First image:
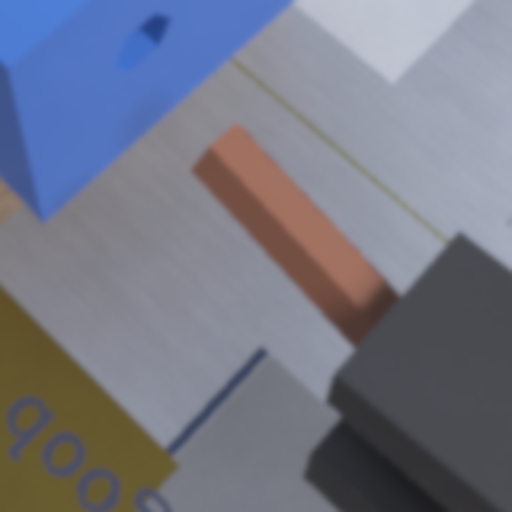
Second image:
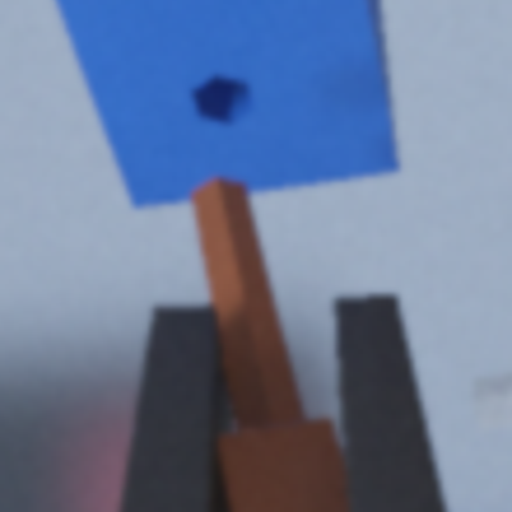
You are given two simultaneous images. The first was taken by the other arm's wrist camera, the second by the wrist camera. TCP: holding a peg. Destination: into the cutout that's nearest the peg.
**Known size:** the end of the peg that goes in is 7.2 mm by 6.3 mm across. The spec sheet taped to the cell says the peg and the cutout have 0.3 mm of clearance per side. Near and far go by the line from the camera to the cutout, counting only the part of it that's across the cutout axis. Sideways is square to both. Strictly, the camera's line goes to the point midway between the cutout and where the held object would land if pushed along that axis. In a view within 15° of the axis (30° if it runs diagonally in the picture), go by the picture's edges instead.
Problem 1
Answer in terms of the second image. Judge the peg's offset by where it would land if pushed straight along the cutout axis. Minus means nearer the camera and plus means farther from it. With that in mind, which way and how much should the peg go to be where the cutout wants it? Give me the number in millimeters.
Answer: -2.9 mm
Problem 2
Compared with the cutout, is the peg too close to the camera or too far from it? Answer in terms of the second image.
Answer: Too far
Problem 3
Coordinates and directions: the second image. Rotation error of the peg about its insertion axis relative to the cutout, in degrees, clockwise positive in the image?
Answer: +8
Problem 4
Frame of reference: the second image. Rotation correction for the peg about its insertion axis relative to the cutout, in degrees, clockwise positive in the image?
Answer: -8
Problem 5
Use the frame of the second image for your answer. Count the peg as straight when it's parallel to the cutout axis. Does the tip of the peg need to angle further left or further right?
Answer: Further right
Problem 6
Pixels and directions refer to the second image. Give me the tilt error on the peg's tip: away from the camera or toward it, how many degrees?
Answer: Away from the camera, 3°
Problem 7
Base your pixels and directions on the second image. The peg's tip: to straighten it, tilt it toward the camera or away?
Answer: Toward, by 3°.
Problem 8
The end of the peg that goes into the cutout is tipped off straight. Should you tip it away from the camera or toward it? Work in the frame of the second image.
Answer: toward
